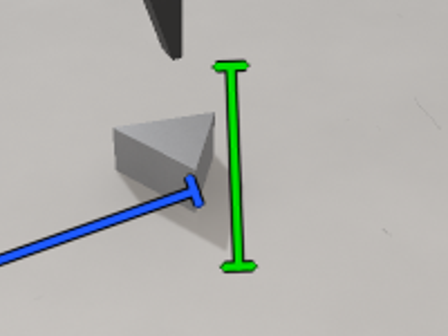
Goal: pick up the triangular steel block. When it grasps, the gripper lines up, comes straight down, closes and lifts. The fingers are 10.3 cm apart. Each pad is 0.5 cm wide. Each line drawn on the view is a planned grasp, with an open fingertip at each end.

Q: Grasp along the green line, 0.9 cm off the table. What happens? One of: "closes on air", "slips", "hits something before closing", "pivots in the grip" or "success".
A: closes on air
